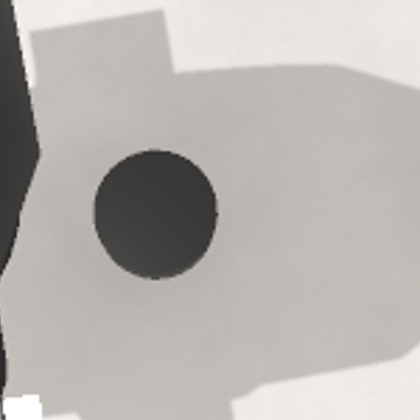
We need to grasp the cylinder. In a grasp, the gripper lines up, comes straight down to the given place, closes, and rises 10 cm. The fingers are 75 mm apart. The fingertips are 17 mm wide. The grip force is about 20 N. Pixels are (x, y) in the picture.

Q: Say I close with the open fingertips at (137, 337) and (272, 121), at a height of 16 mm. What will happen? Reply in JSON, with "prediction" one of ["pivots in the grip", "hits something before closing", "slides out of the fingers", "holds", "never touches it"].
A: {"prediction": "holds"}
